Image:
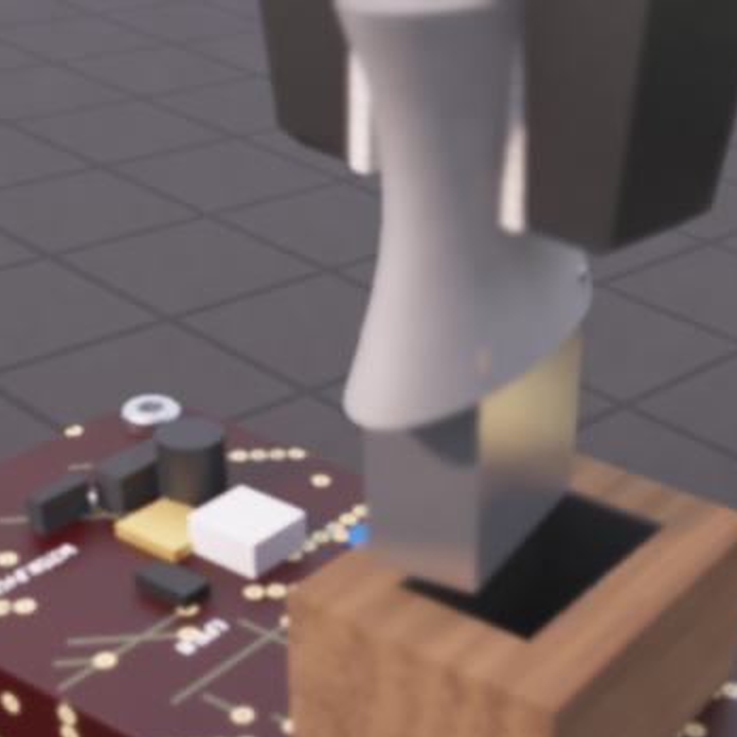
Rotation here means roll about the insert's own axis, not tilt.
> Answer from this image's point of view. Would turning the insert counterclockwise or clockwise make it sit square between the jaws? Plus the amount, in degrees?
Clockwise, 15°
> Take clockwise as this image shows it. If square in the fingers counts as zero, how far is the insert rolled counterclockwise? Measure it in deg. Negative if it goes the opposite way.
+15
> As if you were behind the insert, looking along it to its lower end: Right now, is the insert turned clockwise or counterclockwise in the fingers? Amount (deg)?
Counterclockwise, 15°
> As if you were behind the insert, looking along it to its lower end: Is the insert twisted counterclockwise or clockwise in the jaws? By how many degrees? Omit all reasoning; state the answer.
Counterclockwise, 15°
